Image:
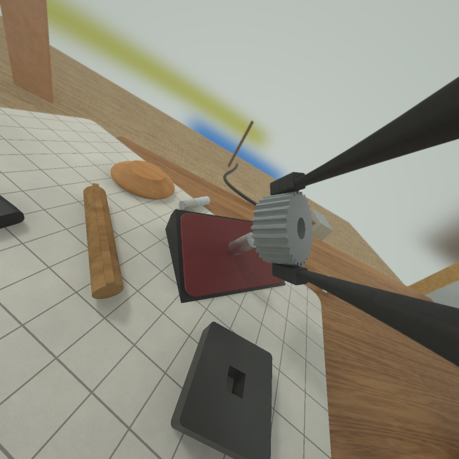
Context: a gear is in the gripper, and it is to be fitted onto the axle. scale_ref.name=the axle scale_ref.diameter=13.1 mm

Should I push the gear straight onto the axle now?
No. Swing the gear's back end 21 degrees toward the top of the picture and 4 degrees toward the viewer, pivoting on its leading end. Shift the gear 2 mm toward the bottom of the picture and 1 mm toward the viewer. Then slide it straight on.
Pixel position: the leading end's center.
(269, 229)
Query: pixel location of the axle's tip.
(252, 239)
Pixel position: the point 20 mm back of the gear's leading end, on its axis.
(297, 228)
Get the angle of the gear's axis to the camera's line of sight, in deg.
61 degrees
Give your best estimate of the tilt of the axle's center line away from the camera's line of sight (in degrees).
49 degrees
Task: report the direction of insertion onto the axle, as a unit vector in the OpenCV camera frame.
[-0.58, 0.35, 0.74]
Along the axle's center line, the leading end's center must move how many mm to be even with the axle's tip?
19 mm
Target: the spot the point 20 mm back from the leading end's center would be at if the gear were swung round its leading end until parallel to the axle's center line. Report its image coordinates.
(292, 218)
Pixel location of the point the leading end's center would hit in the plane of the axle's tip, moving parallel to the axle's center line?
(252, 237)
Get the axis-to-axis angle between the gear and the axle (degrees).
22 degrees
